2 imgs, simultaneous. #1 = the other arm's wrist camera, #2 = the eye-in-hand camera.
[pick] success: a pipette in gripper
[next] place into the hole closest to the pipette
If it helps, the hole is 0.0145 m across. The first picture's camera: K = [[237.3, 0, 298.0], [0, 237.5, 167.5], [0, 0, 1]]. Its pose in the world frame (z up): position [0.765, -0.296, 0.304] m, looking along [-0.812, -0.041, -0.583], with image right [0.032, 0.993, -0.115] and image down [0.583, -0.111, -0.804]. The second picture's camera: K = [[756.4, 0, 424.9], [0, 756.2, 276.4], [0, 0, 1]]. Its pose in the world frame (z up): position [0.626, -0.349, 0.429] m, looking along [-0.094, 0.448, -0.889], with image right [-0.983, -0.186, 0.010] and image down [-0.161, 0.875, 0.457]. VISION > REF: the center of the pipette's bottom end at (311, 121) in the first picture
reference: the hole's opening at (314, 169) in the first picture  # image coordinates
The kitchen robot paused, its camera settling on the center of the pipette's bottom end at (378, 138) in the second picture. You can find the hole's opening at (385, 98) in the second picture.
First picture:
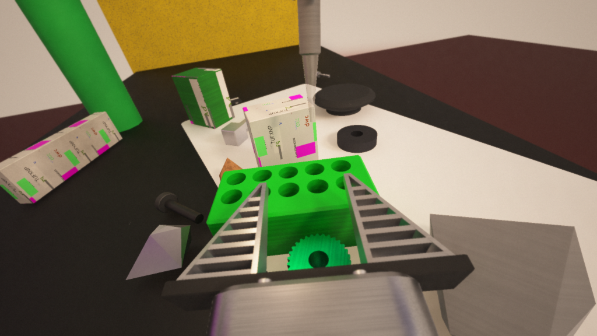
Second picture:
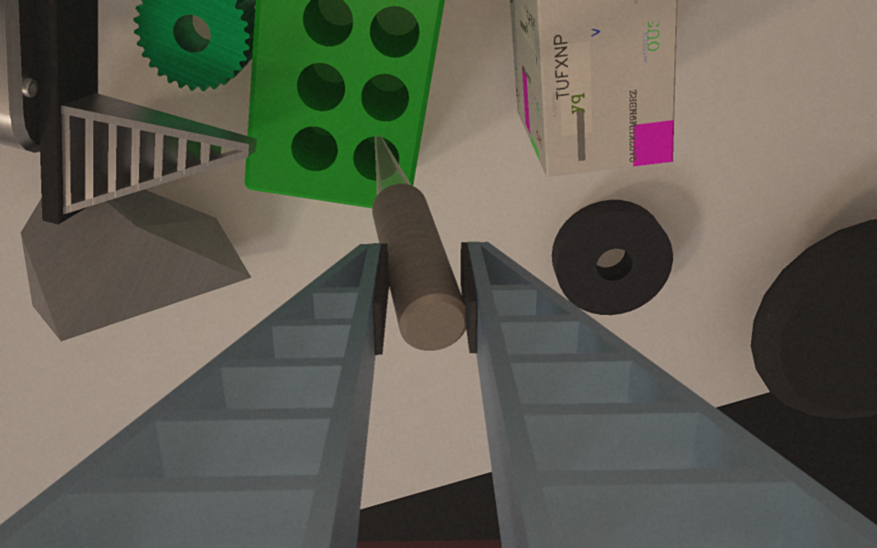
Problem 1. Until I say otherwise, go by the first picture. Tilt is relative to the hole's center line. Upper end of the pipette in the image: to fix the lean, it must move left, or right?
left
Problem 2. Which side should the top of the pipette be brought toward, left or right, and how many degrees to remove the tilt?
Left, 4°
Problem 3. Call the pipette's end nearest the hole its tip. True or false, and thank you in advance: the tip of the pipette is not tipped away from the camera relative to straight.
True
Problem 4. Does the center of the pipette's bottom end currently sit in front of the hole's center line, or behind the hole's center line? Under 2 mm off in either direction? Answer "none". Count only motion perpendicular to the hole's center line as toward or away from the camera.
none
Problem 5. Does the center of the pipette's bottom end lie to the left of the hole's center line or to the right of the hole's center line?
right
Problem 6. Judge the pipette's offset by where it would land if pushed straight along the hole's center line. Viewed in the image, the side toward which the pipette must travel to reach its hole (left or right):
Left
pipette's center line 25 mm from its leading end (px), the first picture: (310, 80)
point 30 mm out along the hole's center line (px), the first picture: (311, 132)
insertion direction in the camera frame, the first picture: [0.11, 0.80, 0.58]
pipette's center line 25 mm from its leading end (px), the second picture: (391, 180)
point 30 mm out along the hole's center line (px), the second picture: (380, 125)
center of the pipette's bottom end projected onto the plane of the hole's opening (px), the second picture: (384, 101)
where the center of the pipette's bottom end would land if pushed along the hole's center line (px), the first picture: (316, 169)
